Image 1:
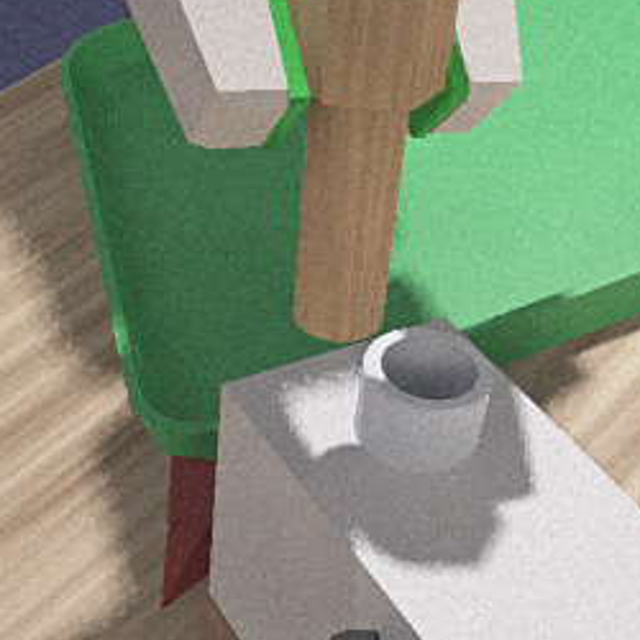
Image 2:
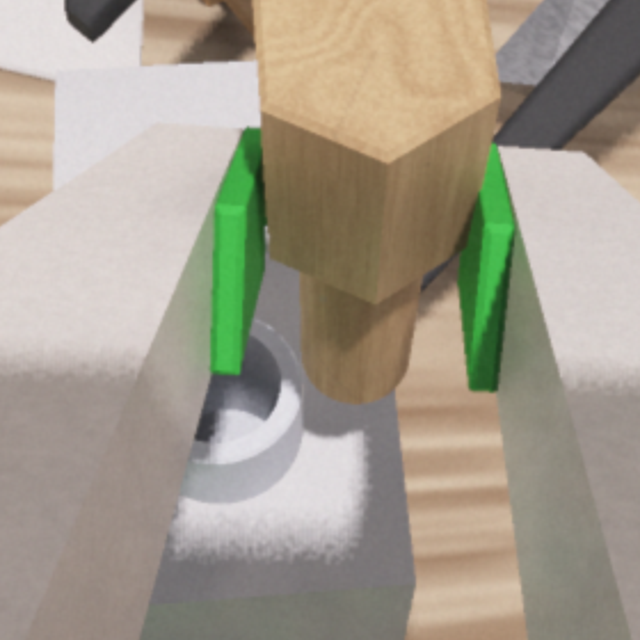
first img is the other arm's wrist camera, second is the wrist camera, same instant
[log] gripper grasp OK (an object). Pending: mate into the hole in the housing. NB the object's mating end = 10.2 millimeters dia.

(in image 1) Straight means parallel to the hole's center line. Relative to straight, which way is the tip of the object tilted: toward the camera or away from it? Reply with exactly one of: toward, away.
toward
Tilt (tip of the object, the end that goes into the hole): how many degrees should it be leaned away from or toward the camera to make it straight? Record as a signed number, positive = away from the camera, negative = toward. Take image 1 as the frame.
4°
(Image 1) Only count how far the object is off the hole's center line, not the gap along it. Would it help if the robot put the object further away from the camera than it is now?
Yes
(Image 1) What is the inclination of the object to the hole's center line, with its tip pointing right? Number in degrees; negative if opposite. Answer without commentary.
2
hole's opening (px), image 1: (429, 367)
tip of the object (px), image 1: (338, 316)
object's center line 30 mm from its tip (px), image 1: (363, 71)
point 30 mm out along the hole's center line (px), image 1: (473, 166)
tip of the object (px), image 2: (355, 353)
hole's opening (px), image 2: (217, 384)
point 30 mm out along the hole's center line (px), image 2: (198, 223)
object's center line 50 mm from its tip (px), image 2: (375, 41)
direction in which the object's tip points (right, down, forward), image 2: [-0.04, 0.44, 0.90]
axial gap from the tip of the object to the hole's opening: 10.4 mm
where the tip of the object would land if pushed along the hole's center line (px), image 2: (352, 400)
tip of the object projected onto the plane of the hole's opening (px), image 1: (328, 382)
